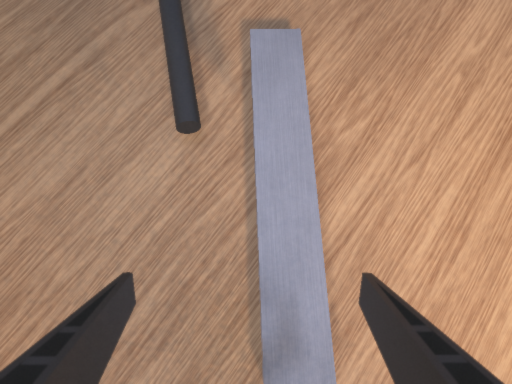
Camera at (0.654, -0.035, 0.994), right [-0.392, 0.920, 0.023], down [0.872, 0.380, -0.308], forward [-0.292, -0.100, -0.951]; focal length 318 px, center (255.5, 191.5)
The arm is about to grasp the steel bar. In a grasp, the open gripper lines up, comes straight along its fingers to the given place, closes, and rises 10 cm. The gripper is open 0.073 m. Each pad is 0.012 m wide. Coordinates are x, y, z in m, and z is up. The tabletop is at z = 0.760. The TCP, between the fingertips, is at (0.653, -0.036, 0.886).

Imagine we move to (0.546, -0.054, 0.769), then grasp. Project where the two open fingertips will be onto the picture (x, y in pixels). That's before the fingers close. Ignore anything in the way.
(234, 150) and (328, 151)

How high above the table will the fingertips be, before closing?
0.009 m

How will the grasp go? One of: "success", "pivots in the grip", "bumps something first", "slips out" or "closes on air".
pivots in the grip
